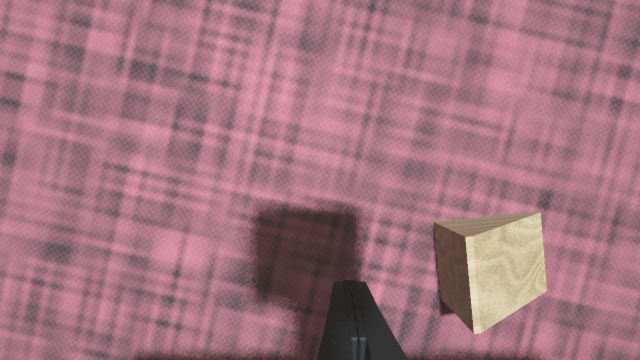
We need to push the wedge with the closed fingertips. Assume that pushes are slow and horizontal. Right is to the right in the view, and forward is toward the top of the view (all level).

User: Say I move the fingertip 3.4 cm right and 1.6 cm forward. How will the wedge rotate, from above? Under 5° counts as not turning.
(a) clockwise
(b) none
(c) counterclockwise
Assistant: a

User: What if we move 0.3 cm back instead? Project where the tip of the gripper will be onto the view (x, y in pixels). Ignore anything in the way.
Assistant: [348, 300]

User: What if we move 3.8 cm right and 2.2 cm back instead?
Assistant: [463, 356]
